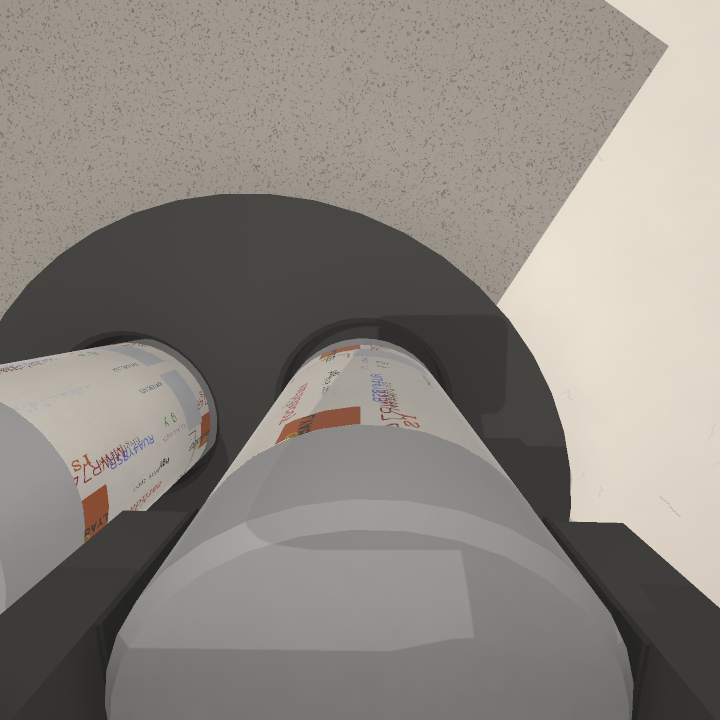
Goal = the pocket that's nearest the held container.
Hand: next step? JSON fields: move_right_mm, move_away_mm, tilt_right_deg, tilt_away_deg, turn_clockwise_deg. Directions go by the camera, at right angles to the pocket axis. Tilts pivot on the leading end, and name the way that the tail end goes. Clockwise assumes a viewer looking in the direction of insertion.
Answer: {"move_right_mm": -0.2, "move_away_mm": -2.0, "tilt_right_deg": -2, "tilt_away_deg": -3, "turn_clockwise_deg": 0}

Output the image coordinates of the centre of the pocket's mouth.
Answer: x=363, y=408

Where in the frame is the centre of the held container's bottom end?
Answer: x=363, y=415

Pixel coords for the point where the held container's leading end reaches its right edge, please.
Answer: x=436, y=419

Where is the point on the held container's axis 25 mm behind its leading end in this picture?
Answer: x=363, y=443

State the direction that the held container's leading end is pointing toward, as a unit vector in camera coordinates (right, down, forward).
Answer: [0.00, -0.23, 0.97]

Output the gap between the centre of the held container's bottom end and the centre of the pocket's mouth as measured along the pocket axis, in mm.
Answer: 3.5

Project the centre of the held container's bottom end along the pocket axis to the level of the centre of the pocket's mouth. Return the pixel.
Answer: x=363, y=412
